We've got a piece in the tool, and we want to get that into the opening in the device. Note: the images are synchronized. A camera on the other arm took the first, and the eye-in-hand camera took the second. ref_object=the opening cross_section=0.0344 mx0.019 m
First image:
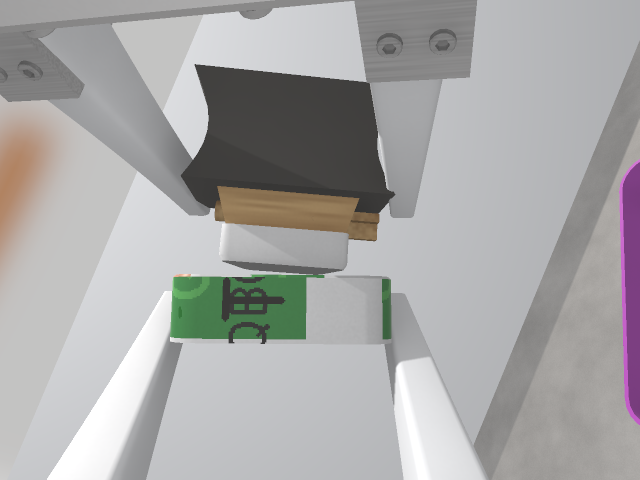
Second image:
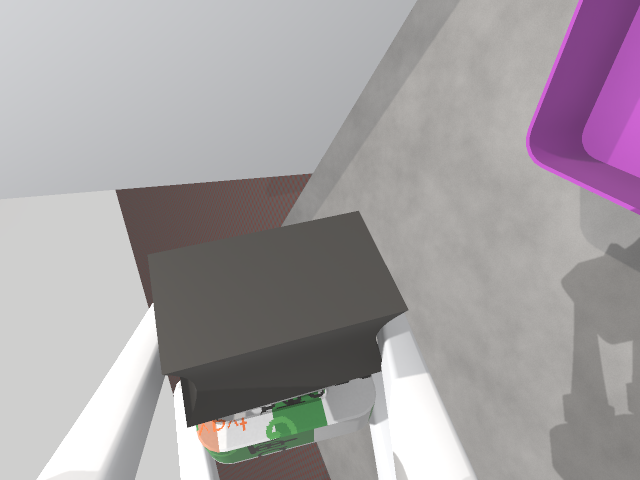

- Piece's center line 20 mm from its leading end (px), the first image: [288, 199]
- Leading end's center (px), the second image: [279, 373]

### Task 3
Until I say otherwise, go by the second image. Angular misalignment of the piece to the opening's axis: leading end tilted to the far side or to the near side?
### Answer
Near side

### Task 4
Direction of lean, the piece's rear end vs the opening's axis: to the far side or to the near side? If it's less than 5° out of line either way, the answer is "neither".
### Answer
neither
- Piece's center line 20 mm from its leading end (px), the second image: [277, 342]
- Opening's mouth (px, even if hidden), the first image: [267, 278]

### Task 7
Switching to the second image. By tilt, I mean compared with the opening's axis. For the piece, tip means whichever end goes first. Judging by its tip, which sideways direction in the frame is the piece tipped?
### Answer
Left
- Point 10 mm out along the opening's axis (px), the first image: [268, 242]
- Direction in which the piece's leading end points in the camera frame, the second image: [-0.04, 0.64, 0.76]
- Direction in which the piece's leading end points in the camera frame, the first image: [-0.07, 0.98, -0.18]
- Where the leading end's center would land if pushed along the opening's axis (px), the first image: [282, 278]
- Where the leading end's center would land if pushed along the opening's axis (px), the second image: [279, 376]

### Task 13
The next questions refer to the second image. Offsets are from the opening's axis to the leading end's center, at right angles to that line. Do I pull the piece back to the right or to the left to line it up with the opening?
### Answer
left

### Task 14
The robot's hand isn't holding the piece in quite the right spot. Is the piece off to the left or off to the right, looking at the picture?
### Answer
It's off to the right.
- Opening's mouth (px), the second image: [266, 379]

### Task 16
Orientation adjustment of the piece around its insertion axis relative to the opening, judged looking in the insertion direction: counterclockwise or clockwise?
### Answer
clockwise

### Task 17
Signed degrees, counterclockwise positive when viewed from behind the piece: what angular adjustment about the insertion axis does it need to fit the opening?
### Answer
-4
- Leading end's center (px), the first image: [282, 268]
